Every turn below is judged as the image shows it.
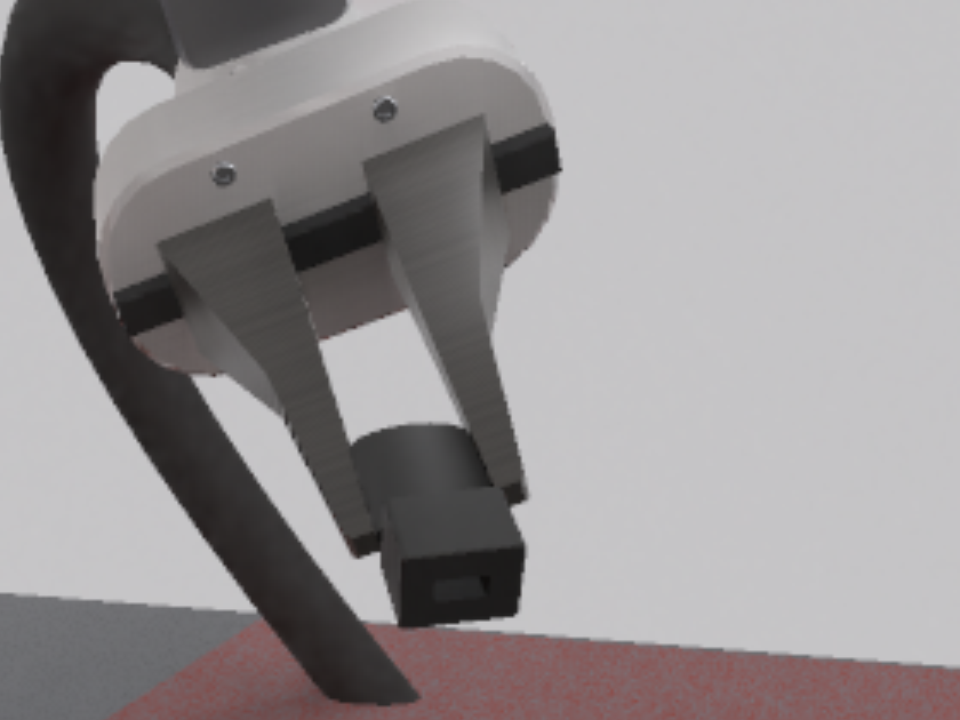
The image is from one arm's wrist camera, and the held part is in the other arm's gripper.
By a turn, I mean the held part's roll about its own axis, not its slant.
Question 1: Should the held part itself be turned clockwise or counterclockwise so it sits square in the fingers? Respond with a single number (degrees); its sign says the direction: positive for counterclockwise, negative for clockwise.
16
